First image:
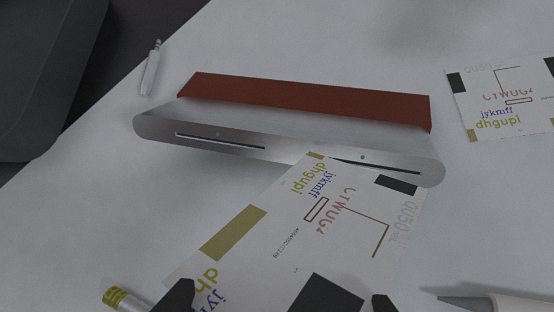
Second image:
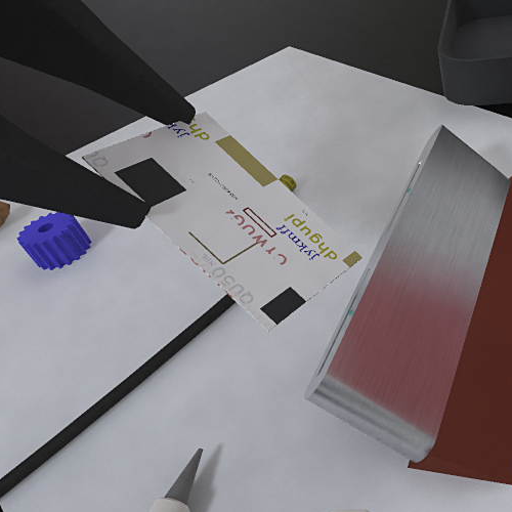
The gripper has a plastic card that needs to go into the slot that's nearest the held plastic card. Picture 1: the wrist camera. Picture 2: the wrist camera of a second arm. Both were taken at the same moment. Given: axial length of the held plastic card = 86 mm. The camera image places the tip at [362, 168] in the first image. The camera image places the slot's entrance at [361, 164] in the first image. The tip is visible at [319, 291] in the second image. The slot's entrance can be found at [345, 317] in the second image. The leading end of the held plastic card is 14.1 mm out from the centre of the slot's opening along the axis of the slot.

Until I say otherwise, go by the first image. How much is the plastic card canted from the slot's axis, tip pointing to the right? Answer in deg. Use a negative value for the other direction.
+19
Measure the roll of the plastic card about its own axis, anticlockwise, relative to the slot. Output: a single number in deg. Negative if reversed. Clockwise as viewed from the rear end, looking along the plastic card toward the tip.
+1
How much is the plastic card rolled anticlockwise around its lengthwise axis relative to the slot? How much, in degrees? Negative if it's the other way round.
+1
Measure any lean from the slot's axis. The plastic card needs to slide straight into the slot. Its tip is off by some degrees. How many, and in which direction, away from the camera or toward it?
6 degrees, toward the camera.
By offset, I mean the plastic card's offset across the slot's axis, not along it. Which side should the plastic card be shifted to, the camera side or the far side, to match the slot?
The far side, 5 mm.
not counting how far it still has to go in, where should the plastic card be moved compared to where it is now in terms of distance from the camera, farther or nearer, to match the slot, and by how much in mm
farther, 5 mm
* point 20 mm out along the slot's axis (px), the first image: [359, 184]
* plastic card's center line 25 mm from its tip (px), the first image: [338, 200]
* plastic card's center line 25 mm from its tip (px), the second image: [269, 245]
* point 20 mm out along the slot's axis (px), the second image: [300, 288]
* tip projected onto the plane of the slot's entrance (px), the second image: [351, 312]
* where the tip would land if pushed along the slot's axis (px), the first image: [363, 155]
